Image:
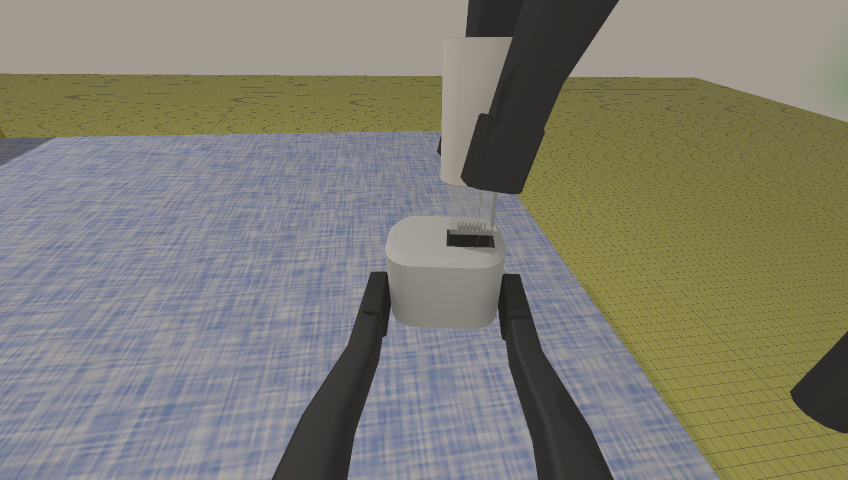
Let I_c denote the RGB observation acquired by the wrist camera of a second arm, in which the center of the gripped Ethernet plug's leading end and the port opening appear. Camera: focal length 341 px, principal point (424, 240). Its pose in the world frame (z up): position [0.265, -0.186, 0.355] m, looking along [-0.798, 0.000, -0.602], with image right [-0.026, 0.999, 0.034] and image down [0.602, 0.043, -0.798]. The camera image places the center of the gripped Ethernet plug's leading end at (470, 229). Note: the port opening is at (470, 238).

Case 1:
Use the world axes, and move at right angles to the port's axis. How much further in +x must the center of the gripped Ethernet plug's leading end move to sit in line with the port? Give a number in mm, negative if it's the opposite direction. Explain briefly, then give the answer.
Move right ≈ 0.1 mm, along [0.12, 0.99, 0.06]
Move away from the camera ≈ -0.1 mm, along [-0.99, 0.12, 0.00]
x: 0.1 × 0.12 + -0.1 × -0.99 = 0.1 mm
Final answer: 0.1
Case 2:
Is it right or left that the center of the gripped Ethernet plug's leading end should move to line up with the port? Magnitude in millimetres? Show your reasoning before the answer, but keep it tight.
Tip at (470, 229), port at (470, 238)
Gap along the axis ≈ 3.0 mm
Pushed straight in, it lands at (469, 238)
Its miss has a component of 0.2 px left
Scale that way ≈ 3.56 px/mm
Offset = 0.2 / 3.56 = 0.1 mm
Final answer: right, 0.1 mm
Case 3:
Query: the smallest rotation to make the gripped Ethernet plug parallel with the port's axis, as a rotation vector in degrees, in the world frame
[1, 5, 0]
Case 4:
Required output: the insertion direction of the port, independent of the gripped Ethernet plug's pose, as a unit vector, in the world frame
[0.01, 0.06, -1.00]
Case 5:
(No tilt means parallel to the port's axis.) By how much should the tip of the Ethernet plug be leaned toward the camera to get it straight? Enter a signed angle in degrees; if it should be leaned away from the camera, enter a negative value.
-5°
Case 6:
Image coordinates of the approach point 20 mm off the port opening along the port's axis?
(474, 173)
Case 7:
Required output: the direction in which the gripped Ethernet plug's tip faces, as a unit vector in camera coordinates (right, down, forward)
[0.01, 0.85, 0.52]
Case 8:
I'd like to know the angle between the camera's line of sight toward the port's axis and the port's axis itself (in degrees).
54 deg
